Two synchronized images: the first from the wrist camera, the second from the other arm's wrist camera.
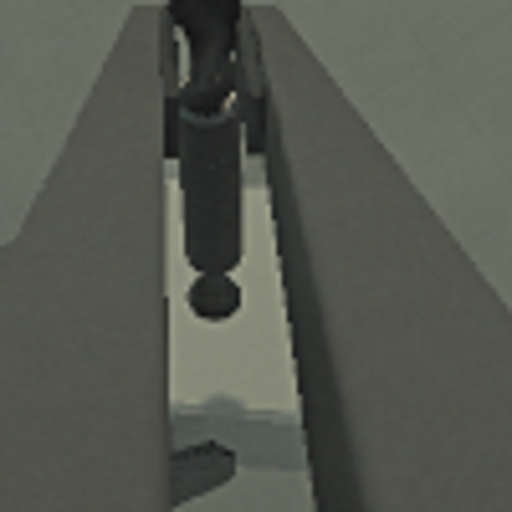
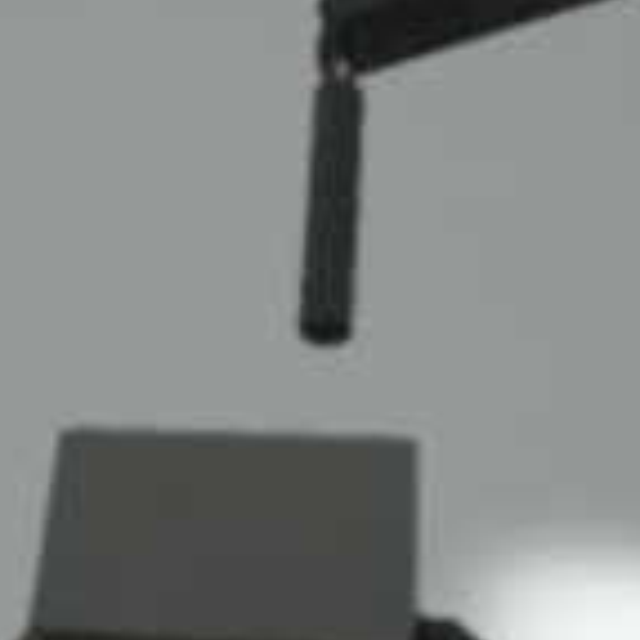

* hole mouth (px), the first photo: (214, 296)
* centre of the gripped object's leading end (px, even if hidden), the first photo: (213, 254)
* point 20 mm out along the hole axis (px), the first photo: (221, 227)
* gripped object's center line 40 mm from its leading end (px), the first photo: (206, 67)
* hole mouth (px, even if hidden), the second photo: (269, 516)
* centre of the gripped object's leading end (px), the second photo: (324, 337)
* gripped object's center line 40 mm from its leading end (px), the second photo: (340, 62)
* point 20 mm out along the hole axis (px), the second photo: (284, 355)
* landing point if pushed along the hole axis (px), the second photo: (311, 515)
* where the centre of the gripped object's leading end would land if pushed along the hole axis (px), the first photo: (206, 328)

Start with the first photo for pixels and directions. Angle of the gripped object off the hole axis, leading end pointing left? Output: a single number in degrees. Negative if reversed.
-3

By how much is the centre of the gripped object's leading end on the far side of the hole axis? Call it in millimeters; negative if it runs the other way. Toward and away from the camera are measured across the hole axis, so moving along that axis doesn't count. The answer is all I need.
-4.6

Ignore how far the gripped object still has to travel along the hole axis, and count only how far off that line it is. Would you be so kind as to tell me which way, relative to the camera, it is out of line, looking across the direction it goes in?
Toward the camera

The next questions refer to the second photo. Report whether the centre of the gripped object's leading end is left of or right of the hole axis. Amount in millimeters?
right, 4.5 mm
